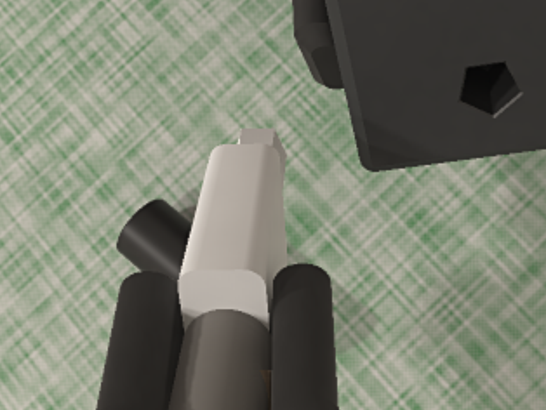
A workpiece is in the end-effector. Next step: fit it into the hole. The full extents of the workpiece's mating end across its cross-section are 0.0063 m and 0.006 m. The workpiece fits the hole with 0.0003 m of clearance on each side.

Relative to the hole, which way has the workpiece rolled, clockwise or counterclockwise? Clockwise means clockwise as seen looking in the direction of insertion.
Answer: Clockwise
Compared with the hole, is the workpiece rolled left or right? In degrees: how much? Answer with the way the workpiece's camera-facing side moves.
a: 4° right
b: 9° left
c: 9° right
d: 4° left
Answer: c
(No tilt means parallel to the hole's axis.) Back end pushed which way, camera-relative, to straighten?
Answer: Toward the camera.
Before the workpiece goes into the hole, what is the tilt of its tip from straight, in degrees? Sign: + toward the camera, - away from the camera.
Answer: +4°
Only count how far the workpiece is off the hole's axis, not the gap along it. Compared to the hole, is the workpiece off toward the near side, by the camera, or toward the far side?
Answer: Toward the far side, 9.0 mm.
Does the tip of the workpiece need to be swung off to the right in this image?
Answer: Yes.
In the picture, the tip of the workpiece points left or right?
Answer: left
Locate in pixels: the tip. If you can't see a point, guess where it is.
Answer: (259, 146)
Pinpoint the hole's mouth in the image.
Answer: (489, 88)
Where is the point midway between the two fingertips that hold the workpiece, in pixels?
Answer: (231, 316)
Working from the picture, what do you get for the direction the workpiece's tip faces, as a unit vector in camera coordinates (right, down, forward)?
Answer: [0.04, -0.54, 0.84]
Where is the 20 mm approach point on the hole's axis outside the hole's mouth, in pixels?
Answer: (500, 178)
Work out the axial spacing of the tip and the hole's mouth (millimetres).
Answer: 2.3 mm
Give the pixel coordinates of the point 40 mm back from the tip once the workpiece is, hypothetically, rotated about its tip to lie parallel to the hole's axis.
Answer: (197, 374)
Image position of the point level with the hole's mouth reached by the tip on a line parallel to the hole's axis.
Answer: (262, 137)
